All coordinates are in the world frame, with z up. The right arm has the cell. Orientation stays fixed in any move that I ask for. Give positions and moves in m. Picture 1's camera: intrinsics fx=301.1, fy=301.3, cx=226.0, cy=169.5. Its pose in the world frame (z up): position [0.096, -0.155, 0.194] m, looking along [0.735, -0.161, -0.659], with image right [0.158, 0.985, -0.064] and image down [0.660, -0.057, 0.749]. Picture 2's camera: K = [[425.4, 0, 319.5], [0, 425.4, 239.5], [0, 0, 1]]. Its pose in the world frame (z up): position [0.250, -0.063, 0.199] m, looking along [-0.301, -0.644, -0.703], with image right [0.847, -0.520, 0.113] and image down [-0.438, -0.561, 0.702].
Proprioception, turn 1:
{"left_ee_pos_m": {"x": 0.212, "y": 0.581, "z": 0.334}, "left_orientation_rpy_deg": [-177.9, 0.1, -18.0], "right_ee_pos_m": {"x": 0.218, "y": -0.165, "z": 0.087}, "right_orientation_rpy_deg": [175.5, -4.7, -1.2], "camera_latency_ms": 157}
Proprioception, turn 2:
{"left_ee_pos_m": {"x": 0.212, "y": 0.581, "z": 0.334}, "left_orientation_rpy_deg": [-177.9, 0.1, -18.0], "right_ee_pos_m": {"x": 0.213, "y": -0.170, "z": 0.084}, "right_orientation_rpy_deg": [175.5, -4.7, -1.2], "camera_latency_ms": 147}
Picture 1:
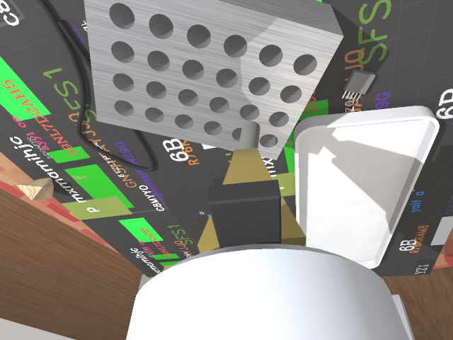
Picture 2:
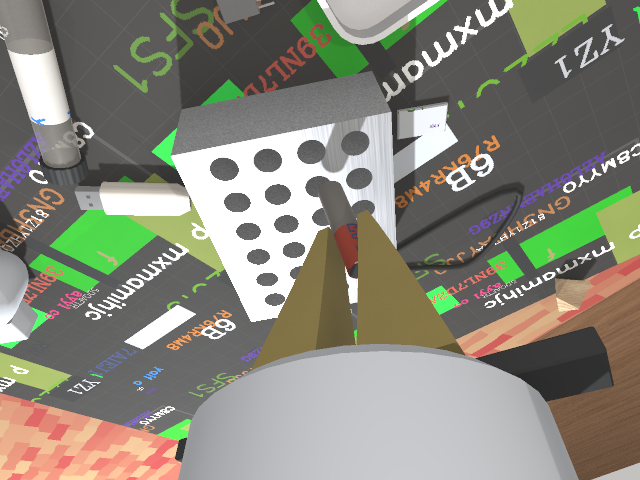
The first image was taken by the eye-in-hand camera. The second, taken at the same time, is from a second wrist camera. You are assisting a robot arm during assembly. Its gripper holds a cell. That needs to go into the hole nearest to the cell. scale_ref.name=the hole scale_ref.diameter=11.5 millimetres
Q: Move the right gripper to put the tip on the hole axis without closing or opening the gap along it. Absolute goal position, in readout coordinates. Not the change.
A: {"x": 0.208, "y": -0.171, "z": 0.084}
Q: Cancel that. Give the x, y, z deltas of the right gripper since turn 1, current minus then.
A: {"x": -0.005, "y": -0.005, "z": -0.003}
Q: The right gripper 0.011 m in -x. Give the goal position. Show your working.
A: Now at {"x": 0.213, "y": -0.170, "z": 0.084}
Move by {"x": -0.011, "y": 0.000, "z": 0.000}
x: 0.213 - 0.011 = 0.202
y: -0.170 + 0.000 = -0.170
z: 0.084 + 0.000 = 0.084
Answer: {"x": 0.202, "y": -0.170, "z": 0.084}
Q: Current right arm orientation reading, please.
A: [175.5, -4.7, -1.2]
